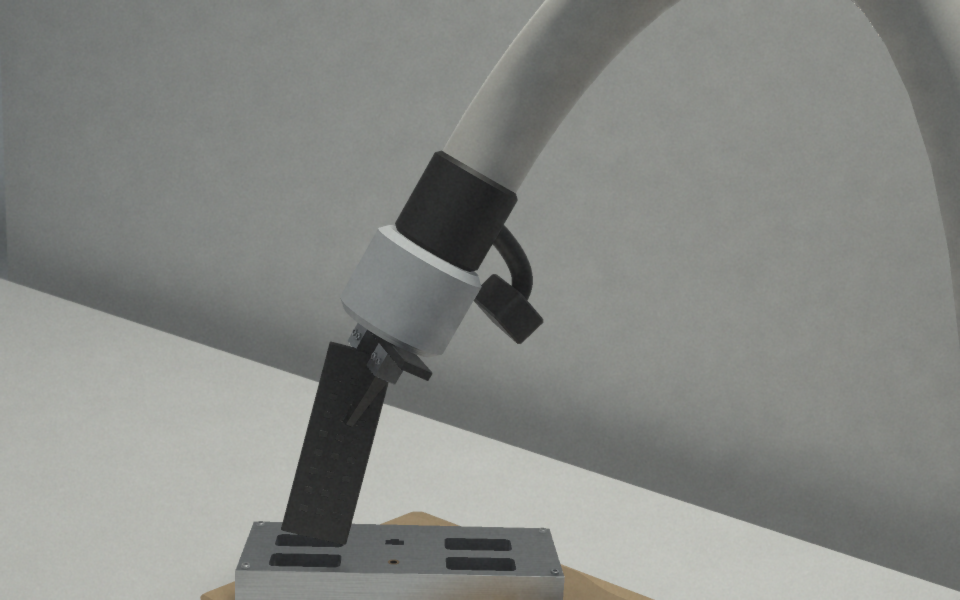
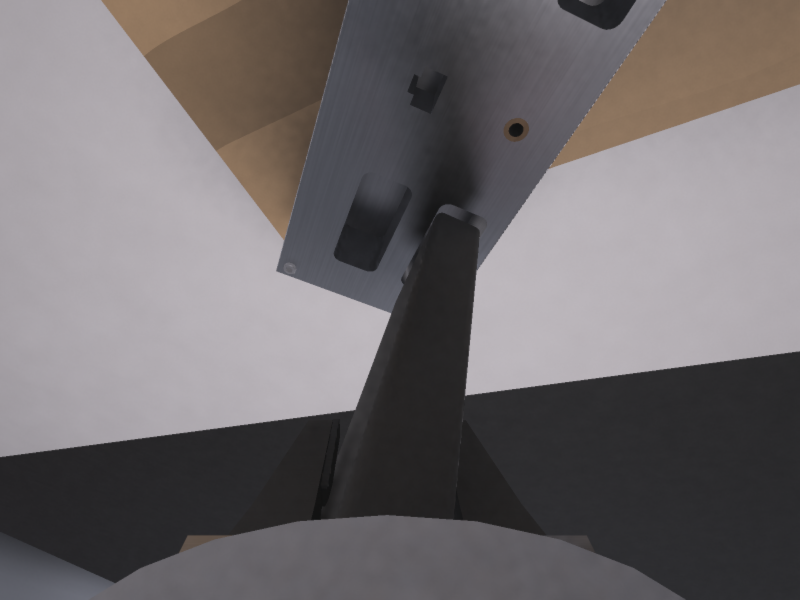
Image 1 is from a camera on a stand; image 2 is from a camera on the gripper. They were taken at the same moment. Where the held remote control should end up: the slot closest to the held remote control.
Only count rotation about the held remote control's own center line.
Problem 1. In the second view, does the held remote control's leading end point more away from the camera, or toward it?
away

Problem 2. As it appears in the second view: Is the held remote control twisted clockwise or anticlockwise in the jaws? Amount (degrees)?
21° clockwise
